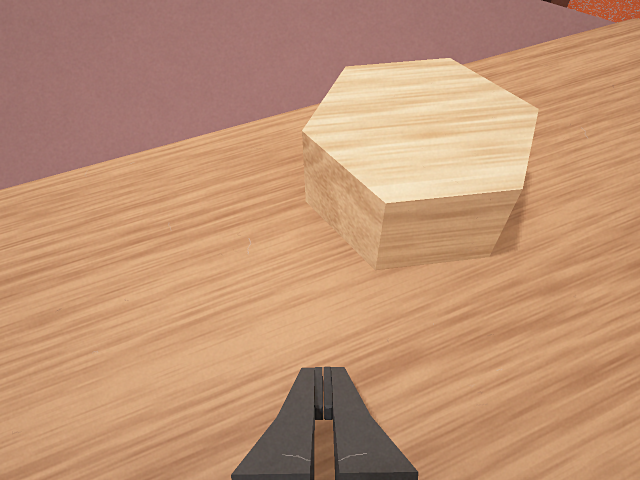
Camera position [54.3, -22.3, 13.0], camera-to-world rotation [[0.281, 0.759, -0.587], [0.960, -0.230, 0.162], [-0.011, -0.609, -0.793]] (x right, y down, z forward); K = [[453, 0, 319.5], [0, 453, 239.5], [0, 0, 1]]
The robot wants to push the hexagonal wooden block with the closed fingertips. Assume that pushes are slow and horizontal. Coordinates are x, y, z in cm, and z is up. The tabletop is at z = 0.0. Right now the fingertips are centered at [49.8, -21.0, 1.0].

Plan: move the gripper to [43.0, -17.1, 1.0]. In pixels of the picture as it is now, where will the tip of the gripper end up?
[371, 173]

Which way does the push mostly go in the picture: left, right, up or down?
up

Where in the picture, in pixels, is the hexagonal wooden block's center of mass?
[414, 158]

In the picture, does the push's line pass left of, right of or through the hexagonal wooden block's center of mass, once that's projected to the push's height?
Left of it

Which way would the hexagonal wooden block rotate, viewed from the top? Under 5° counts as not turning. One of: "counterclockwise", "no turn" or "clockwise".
clockwise

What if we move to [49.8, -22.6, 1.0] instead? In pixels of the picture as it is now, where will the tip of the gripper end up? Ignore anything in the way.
[266, 388]
